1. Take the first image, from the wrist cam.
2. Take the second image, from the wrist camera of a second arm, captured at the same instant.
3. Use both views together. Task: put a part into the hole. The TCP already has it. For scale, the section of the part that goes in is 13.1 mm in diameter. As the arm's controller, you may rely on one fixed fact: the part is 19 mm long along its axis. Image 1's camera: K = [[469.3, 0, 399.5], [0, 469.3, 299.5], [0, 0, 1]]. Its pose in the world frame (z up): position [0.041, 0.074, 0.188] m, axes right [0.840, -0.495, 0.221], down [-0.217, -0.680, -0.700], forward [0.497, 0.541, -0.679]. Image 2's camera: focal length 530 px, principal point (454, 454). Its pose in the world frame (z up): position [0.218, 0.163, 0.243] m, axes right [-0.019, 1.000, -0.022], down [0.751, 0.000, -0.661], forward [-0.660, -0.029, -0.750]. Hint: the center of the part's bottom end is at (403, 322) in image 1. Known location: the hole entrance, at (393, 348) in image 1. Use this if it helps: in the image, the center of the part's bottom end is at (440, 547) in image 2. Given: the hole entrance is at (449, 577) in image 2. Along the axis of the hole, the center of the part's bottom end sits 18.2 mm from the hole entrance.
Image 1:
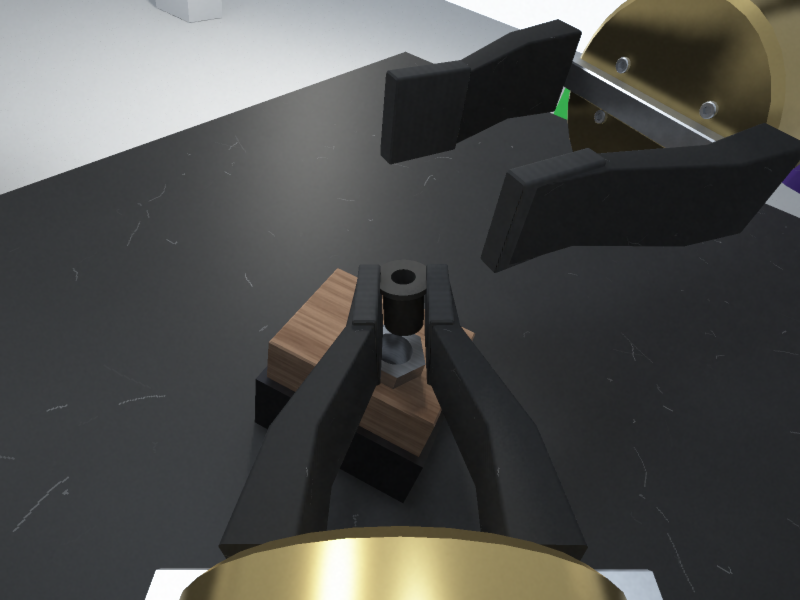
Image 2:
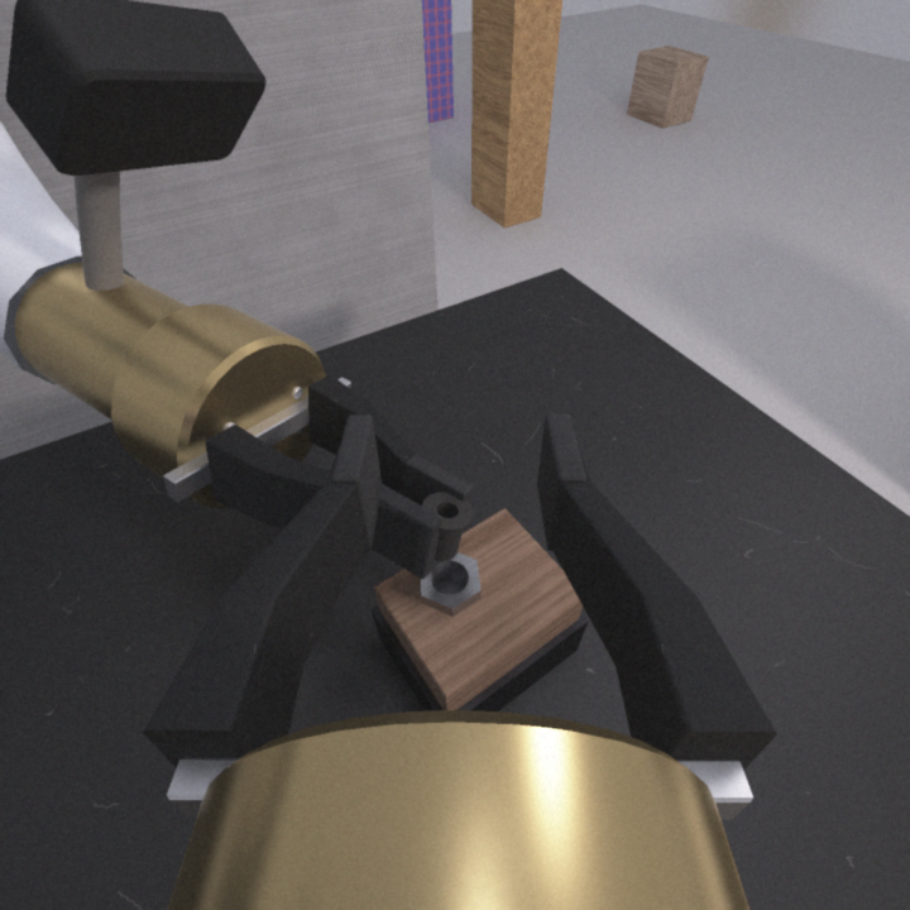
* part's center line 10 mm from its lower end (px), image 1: (403, 298)
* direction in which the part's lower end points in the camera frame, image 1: [0.01, 0.76, 0.65]
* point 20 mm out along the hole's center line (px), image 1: (406, 310)

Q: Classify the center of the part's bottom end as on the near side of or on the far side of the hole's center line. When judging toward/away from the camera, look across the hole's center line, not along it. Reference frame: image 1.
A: near side

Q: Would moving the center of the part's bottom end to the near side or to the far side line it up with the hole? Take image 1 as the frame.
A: far side
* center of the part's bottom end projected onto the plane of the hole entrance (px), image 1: (392, 356)
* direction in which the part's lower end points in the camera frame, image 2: [-0.15, 0.77, 0.62]
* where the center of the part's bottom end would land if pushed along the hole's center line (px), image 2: (442, 572)
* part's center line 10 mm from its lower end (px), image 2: (444, 528)
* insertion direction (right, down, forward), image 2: [0.02, 0.66, 0.75]
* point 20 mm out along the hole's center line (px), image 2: (448, 549)

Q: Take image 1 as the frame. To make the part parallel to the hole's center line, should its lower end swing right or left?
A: left

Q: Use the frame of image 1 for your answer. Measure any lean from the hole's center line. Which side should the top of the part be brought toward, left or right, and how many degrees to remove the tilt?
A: Right, 14°
